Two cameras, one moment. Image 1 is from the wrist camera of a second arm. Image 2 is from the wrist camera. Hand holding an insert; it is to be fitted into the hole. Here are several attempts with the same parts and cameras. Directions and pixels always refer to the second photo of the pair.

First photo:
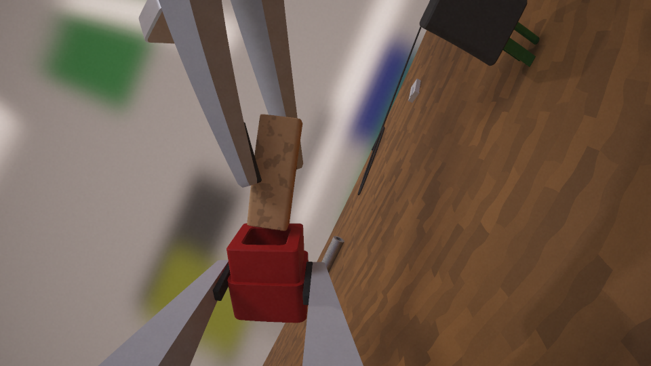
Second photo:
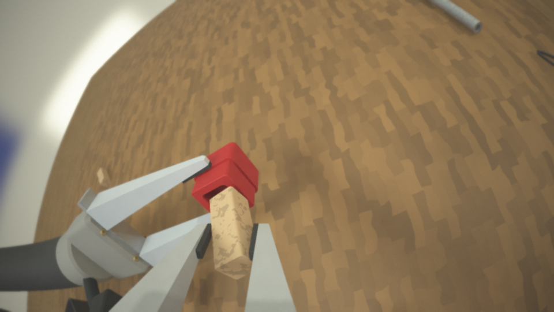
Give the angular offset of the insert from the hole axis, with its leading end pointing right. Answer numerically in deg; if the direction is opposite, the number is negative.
-12
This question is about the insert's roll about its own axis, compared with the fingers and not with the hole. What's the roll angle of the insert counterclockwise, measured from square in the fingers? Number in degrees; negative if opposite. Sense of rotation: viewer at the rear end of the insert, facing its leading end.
30
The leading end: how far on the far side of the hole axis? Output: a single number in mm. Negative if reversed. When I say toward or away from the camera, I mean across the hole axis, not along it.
-3.3
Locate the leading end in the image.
(228, 200)
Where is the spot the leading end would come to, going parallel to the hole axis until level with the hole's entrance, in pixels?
(229, 196)

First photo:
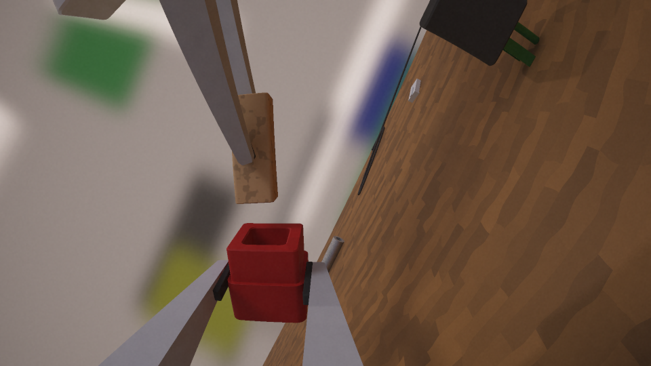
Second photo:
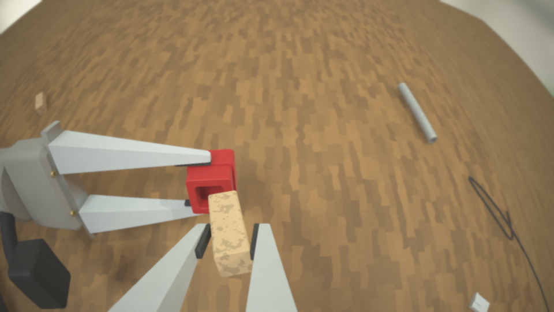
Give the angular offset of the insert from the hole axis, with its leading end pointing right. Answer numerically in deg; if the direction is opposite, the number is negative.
-8
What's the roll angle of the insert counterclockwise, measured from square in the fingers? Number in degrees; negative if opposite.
0
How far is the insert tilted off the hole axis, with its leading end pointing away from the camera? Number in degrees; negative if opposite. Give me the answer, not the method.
4
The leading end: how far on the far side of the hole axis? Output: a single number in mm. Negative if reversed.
-6.2
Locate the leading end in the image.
(224, 203)
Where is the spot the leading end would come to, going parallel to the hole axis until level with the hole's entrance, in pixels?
(225, 190)

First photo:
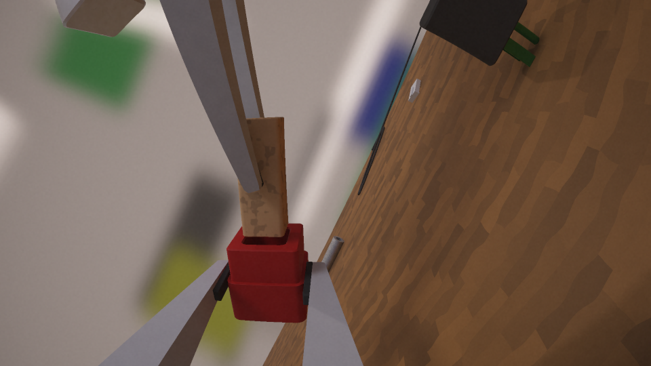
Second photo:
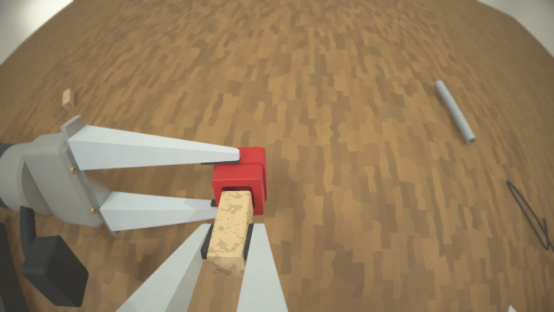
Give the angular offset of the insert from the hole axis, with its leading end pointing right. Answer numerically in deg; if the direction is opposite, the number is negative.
0
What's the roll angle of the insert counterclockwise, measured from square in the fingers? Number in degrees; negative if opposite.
0
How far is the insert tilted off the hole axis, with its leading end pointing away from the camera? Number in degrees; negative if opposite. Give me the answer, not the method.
0
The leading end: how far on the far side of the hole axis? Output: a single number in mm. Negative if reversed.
0.0
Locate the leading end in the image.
(237, 201)
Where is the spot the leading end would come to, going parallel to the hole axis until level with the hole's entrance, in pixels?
(238, 198)

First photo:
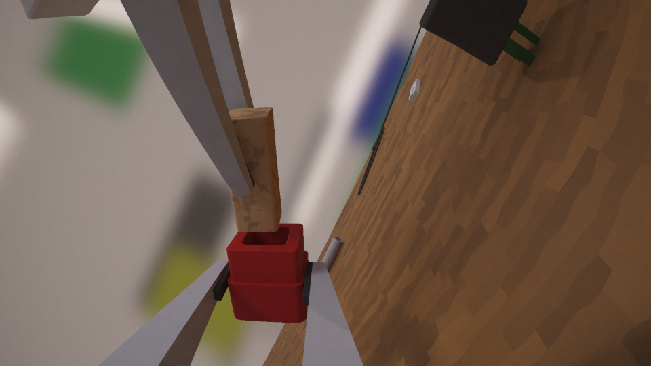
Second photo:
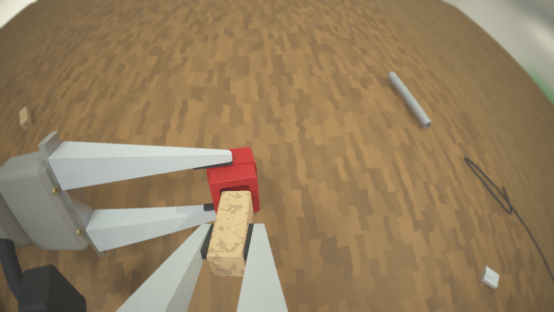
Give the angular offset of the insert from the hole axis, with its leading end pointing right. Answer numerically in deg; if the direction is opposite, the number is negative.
13
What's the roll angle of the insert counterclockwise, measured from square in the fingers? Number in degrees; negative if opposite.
0
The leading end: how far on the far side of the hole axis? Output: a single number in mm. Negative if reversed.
-2.2
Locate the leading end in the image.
(237, 201)
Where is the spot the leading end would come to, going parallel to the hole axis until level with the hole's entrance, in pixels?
(236, 195)
